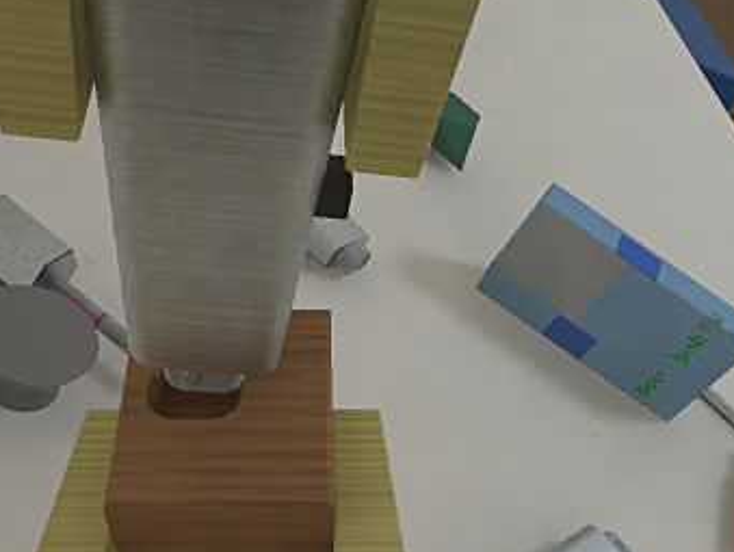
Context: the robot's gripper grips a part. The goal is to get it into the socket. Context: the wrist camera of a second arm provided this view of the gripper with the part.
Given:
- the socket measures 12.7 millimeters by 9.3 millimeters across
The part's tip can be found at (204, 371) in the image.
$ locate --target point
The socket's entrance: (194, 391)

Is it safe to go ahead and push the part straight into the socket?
Not yet. Swing the part's back end 8° left, pivoting on its tip. Move the part 1.8 mm left and 1.3 mm towards the camera. Then slide it straight in.
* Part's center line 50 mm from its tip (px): (223, 40)
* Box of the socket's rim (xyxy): [149, 366, 238, 416]
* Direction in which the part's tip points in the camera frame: [-0.13, 0.61, 0.78]
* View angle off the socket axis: 40°
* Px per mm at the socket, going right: 7.0
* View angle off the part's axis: 41°
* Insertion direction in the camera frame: [0.00, 0.61, 0.80]
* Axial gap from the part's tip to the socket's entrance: 2.4 mm
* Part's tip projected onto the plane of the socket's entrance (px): (205, 382)
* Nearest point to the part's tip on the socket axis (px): (192, 380)
